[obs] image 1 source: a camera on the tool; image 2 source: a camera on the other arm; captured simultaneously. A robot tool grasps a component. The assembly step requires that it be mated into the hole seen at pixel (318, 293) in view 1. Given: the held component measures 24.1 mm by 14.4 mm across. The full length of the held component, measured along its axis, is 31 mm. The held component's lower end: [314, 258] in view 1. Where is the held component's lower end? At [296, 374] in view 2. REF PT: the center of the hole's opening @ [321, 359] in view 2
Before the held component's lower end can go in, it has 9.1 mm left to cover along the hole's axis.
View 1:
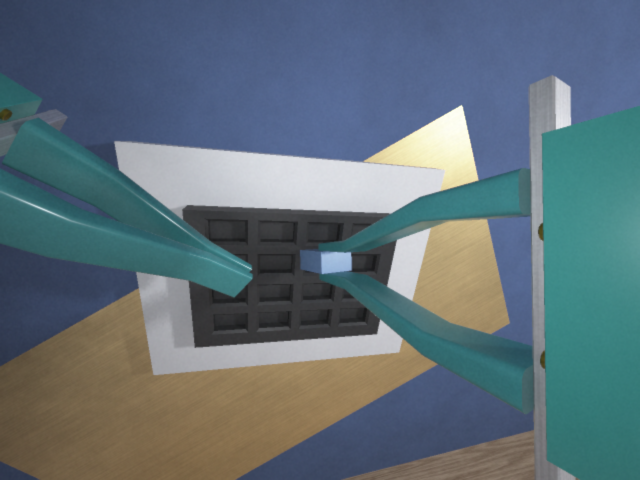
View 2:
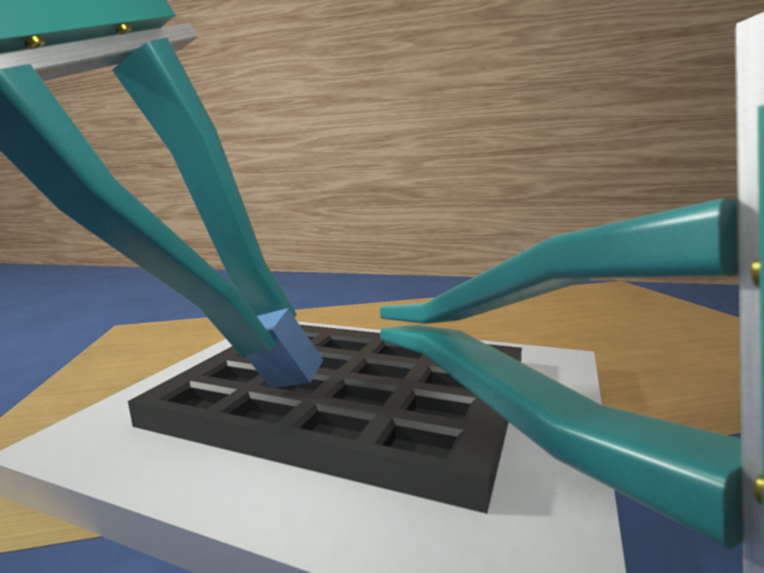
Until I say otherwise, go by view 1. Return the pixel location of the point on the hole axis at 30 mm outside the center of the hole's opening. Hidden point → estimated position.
[326, 314]
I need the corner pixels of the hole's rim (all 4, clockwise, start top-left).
[304, 285], [333, 284], [331, 300], [303, 301]
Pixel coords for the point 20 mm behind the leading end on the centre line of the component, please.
[328, 260]
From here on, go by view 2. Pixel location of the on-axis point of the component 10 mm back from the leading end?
[285, 358]
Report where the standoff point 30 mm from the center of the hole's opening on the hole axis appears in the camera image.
[317, 307]
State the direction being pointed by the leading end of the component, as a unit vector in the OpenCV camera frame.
[0.44, 0.80, 0.41]
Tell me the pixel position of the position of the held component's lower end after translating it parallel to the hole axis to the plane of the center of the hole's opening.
[298, 392]
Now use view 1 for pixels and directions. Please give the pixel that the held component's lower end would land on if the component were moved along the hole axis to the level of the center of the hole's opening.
[312, 253]
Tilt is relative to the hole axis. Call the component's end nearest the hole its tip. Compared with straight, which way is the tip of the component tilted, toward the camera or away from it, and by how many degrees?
Away from the camera, 12°
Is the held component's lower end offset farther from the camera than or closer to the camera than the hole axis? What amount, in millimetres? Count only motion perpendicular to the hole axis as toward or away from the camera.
37 mm closer
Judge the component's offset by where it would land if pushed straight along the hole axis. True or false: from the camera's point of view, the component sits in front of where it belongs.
True
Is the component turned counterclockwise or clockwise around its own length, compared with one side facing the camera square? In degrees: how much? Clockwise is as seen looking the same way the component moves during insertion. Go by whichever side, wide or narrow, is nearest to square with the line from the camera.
10° counterclockwise
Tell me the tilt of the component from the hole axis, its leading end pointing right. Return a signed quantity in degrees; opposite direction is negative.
-24
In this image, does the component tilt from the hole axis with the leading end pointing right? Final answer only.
No
